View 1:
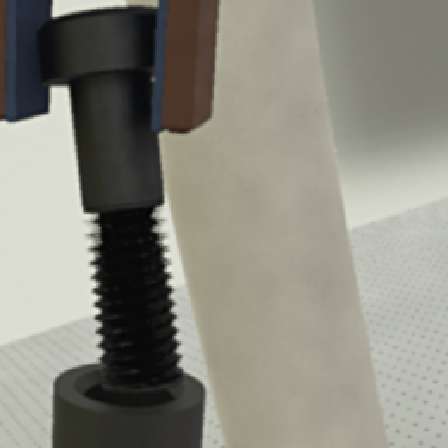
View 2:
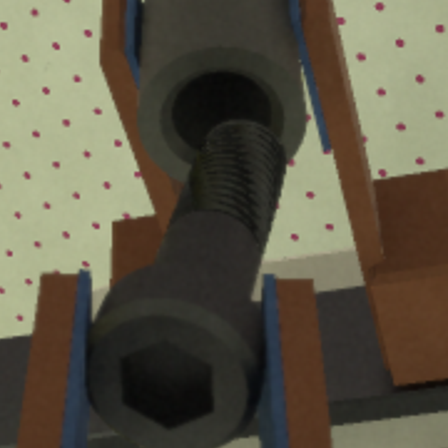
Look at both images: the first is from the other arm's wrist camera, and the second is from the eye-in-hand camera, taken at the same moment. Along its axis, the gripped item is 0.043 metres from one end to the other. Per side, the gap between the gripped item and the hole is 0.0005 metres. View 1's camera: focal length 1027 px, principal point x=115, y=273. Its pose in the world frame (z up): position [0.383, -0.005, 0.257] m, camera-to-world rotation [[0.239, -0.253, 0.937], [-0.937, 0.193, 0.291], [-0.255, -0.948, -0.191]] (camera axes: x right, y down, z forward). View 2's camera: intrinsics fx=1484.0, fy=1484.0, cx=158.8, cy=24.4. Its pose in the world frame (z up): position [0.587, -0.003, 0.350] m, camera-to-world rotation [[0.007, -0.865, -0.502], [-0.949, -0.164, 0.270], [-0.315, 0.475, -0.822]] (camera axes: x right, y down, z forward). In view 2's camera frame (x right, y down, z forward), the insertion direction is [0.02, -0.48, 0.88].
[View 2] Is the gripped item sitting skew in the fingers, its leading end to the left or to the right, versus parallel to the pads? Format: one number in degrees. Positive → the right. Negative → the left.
11
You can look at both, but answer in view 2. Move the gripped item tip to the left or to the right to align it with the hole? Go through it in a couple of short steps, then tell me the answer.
Leading end at x=243, y=158, hole at x=222, y=120
Gap along the axis ≈ 1.7 mm
Pushed straight in, it lands at x=243, y=149
Its miss has a component of 19.6 px to the right
Scale that way ≈ 9.14 px/mm
Offset = 19.6 / 9.14 = 2.1 mm
So: left
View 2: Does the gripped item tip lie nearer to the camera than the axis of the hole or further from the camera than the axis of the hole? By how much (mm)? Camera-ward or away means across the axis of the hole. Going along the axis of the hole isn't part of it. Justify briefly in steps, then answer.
View 2: leading end at x=243, y=158, hole at x=222, y=120
View 1: leading end at x=143, y=385, hole at x=129, y=386
Let g be the gap along the axis, d the offset away from view 2's camera, and s the offset to the right in view 2
s ≈ 2.1 mm
In view 2 it looks 4.1 mm out along the axis: 0.54 g + 0.84 d - 0.01 s = 4.1
In view 1 it looks 0.2 mm out along the axis: 0.94 g - 0.35 d - 0.05 s = 0.2
Solving: g = 1.7 mm, d = 3.8 mm
So: further, 3.8 mm
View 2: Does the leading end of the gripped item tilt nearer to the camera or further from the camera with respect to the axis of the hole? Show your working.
Leading end at x=243, y=158
30 mm back along its center line: x=194, y=304
If it were straight, that would be at x=253, y=341
The difference has a component of 33.9 px nearer to the camera
At about 8.58 px/mm, that's 33.9 / 8.58 = 4.0 mm
Its rear end leans asin(4.0 / 30) = 8° that way, so its leading end points further from the camera
So: further
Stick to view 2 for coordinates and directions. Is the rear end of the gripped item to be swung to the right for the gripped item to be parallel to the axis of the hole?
yes
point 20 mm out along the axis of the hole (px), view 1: x=137, y=224
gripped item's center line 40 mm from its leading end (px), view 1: x=105, y=40
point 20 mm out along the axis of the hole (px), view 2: x=225, y=231
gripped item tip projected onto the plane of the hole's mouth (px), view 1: x=142, y=399
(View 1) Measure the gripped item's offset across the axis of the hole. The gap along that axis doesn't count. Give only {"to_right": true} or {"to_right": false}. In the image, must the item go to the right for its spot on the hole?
{"to_right": false}
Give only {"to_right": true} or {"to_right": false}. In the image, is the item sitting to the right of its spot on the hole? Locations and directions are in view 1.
{"to_right": true}
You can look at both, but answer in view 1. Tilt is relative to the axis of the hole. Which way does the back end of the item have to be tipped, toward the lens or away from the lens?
Toward the lens
